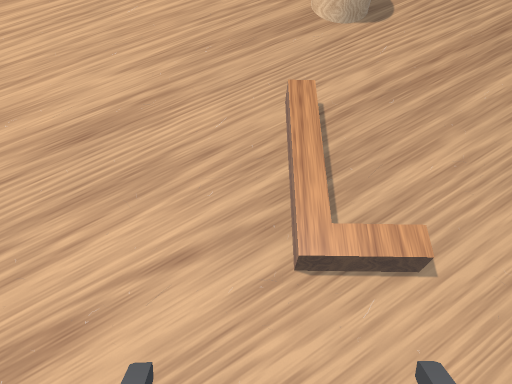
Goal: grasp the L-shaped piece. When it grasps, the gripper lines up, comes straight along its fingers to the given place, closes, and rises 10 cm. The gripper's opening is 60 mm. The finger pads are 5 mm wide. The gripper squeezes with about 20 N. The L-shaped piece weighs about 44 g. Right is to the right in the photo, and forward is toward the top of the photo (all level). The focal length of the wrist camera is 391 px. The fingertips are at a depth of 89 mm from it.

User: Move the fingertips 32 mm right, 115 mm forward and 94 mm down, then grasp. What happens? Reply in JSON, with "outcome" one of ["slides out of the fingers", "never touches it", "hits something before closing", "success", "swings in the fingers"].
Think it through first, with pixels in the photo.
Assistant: Open fingertips: [266, 182] and [367, 183]
Their height above the table: 16 mm
Way in: clear.
The fingers overlap it by 11 mm from their tips.
Width at the pads: 18 mm
Once gripped, the pads press on it head-on.
Weight: about 44 g
Center of mass: [323, 186]
The pads can hold that.
Answer: {"outcome": "success"}

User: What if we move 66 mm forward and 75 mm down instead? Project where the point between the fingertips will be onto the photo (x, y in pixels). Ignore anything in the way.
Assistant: [265, 244]

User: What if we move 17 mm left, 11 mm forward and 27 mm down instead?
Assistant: [219, 342]
